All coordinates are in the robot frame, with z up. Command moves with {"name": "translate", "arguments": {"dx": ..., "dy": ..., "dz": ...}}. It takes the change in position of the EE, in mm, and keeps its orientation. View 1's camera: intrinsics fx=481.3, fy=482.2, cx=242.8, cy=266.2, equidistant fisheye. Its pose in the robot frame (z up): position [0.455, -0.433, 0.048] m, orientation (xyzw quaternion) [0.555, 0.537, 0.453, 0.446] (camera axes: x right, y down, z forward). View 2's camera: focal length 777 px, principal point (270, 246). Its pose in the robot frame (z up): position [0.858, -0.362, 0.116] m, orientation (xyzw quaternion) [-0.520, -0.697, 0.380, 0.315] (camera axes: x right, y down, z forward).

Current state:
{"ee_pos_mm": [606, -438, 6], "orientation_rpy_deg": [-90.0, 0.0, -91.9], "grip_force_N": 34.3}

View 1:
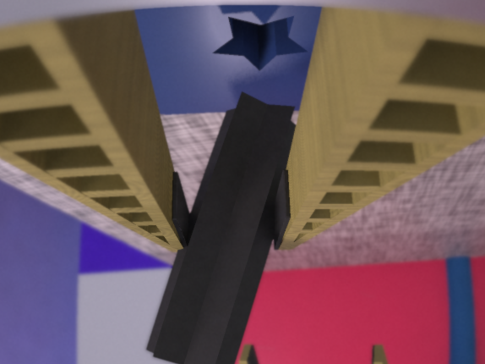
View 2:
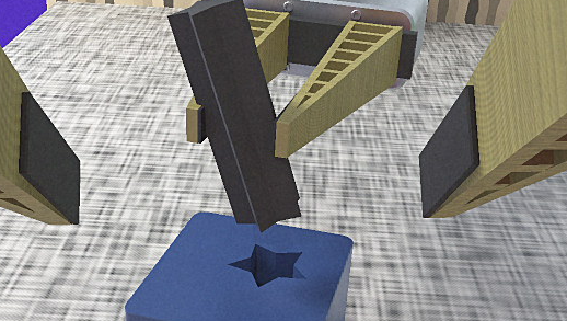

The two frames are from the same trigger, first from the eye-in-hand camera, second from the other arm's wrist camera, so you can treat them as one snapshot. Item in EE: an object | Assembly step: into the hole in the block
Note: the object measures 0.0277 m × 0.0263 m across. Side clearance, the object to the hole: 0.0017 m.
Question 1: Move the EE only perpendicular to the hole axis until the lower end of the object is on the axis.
{"name": "translate", "arguments": {"dx": -5, "dy": -1, "dz": 0}}
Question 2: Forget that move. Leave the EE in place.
{"name": "translate", "arguments": {"dx": 0, "dy": 0, "dz": 0}}
